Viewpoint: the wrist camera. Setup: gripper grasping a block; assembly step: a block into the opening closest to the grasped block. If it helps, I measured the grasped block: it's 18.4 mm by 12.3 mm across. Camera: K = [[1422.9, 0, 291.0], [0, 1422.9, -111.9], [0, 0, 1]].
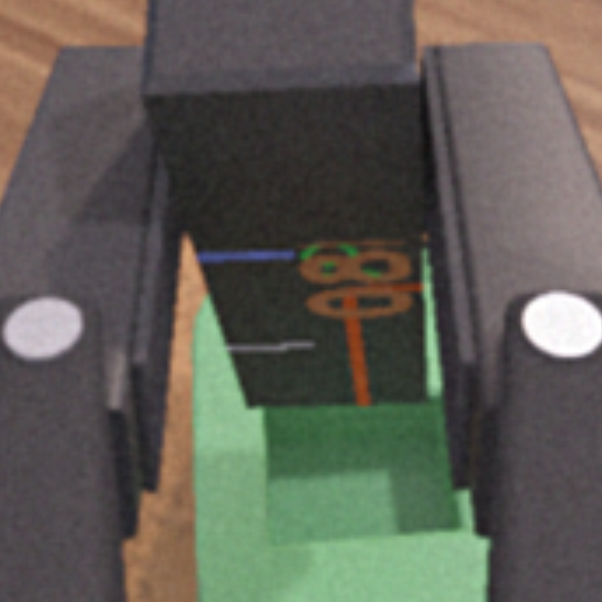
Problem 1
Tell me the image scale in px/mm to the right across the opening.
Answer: 8.8
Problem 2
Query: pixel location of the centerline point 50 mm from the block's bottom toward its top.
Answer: (296, 113)
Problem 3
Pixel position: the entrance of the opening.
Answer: (359, 465)
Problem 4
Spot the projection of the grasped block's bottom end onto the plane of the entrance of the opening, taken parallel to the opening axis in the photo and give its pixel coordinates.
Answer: (337, 424)
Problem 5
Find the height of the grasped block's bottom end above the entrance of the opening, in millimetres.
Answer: 22.1 mm
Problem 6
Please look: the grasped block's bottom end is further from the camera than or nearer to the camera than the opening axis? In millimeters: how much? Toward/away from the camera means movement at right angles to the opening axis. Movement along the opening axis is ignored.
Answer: further, 4.6 mm
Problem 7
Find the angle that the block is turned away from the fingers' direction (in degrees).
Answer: 68 degrees
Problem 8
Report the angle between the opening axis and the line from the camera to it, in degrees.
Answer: 18 degrees
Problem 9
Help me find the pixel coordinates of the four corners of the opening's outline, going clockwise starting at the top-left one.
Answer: (261, 406), (443, 392), (462, 528), (269, 544)
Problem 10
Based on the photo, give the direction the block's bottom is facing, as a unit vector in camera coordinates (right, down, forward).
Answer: [0.09, 0.61, 0.78]
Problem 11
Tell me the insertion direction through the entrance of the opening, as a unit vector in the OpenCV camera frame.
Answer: [0.03, 0.64, 0.77]
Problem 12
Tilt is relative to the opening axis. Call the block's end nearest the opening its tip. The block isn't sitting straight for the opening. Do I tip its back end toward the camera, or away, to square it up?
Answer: Away
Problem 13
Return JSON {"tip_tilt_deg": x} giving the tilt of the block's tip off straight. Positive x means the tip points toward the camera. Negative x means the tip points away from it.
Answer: {"tip_tilt_deg": -2}
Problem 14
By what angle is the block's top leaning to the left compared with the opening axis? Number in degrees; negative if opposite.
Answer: 3
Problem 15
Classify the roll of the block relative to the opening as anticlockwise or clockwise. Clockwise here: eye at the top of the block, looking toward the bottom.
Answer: clockwise
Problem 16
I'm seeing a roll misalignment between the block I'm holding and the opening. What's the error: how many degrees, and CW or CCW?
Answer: 4° CW
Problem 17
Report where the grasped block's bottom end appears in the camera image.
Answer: (336, 349)
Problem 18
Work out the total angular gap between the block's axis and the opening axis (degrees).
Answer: 4 degrees
